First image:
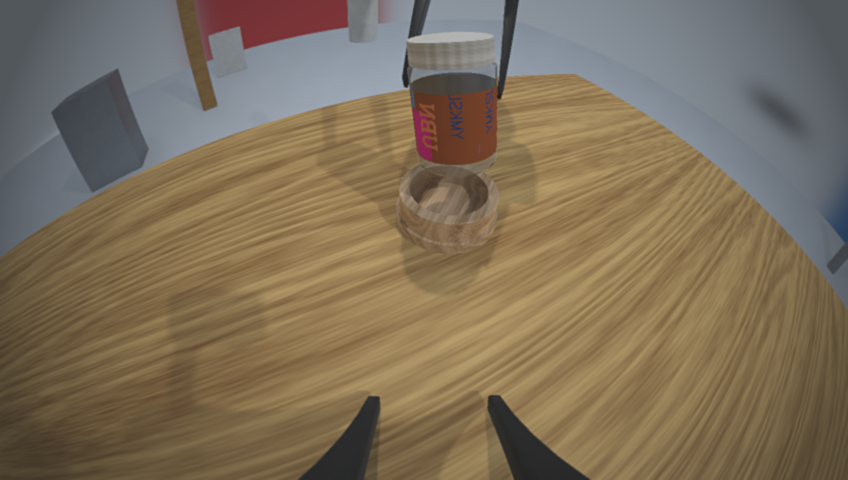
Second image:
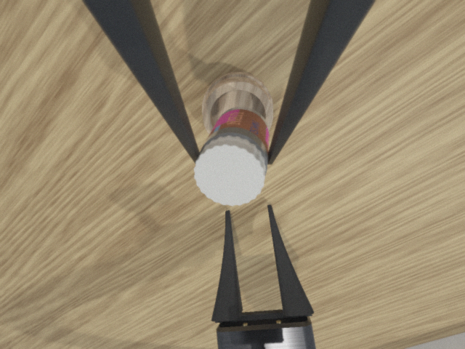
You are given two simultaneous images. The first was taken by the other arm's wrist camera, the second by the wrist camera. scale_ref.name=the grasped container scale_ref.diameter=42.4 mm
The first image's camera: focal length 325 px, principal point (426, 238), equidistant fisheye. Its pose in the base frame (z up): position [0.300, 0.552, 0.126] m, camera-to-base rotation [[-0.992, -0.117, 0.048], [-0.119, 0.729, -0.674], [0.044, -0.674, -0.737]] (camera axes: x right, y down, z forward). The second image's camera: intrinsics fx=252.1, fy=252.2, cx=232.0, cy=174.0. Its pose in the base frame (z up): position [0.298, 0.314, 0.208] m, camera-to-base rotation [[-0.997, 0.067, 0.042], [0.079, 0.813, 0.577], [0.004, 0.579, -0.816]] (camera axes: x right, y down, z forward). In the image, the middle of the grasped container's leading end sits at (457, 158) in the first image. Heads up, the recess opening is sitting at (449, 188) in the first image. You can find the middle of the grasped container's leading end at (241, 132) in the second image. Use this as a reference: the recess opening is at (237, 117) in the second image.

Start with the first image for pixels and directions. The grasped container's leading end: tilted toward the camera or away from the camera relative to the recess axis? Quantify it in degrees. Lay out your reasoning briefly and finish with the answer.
Leading end at (457, 158)
50 mm back along its center line: (452, 68)
If it were straight, that would be at (467, 71)
The difference has a component of 2.2 px away from the camera
At about 0.61 px/mm, that's 2.2 / 0.61 = 3.6 mm
Its tail end leans asin(3.6 / 50) = 4° that way, so its leading end points toward the camera
Final answer: Toward, 4 deg

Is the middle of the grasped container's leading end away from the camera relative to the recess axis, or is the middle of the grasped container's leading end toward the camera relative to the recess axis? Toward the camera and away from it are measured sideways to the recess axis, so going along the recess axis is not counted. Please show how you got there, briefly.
The first image: leading end at (457, 158), recess at (449, 188)
The second image: leading end at (241, 132), recess at (237, 117)
Let g be the gap along the axis, d the offset away from the first image's camera, and s the offset to the right in the first image
s ≈ 2.5 mm
In the first image it looks 16.4 mm out along the axis: 0.79 g + 0.62 d - 0.01 s = 16.4
In the second image it looks 11.5 mm out along the axis: 0.39 g - 0.92 d = 11.5
Solving: g = 23.0 mm, d = -2.8 mm
Final answer: Toward

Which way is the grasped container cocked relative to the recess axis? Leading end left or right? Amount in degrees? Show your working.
Leading end at (457, 158)
50 mm back along its center line: (452, 68)
If it were straight, that would be at (467, 71)
The difference has a component of 15.5 px left
At about 2.15 px/mm, that's 15.5 / 2.15 = 7.2 mm
Its tail end leans asin(7.2 / 50) = 8° that way, so its leading end points right
Final answer: Right, 8 deg
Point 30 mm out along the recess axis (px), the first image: (454, 145)
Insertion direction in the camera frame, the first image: [-0.04, 0.67, 0.74]
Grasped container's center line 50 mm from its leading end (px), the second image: (232, 163)
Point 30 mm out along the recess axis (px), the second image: (238, 133)
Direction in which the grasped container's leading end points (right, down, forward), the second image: [0.14, -0.52, 0.84]
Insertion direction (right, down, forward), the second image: [0.00, -0.58, 0.82]
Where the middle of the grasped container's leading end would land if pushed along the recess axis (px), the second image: (241, 120)
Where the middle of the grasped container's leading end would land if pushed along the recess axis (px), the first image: (453, 191)
